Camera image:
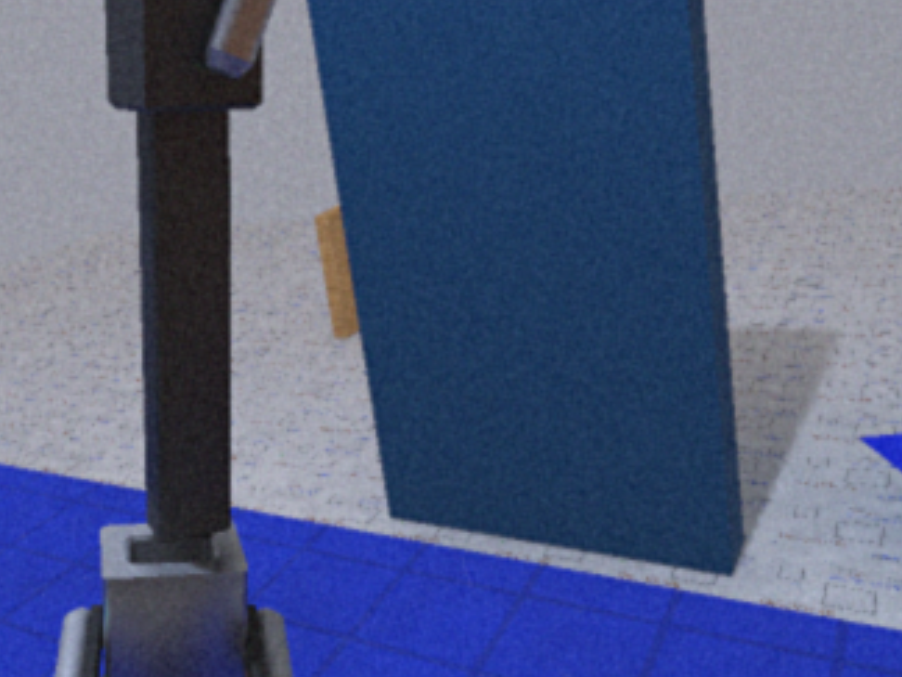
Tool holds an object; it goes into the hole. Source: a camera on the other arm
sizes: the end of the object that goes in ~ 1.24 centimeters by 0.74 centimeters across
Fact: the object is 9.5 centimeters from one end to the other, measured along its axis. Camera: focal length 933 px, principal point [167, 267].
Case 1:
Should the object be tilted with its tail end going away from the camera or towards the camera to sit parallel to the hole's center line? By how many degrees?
Away, 2°

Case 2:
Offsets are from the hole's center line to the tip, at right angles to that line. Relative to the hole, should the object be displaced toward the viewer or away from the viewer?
Toward the viewer

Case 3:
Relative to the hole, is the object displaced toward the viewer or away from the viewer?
Away from the viewer

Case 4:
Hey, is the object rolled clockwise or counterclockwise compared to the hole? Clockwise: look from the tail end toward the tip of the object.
Counterclockwise

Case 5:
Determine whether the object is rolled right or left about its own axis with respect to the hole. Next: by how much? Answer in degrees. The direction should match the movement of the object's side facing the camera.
Right, 16°
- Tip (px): [188, 528]
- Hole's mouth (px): [171, 547]
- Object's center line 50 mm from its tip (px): [184, 219]
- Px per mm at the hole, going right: 6.4
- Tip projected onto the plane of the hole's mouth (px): [189, 537]
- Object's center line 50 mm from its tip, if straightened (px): [184, 218]
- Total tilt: 2°
